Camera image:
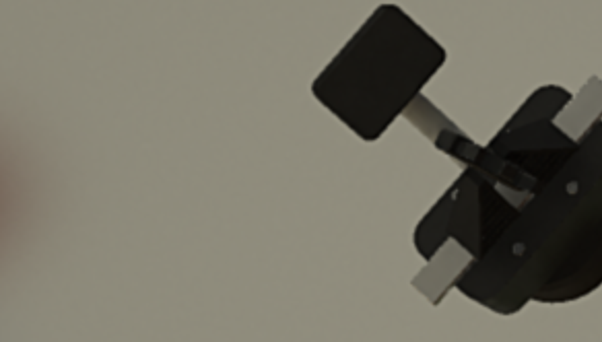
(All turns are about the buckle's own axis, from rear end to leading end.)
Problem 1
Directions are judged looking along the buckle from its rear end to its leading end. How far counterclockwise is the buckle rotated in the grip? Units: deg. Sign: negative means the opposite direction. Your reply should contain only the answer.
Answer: -12
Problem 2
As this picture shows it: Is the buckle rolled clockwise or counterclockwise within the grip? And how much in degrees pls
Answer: counterclockwise, 12°
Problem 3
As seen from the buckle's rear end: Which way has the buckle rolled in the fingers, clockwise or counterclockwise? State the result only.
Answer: clockwise
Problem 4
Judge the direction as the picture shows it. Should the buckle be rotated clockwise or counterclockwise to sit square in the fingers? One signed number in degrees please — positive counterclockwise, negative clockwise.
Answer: -12
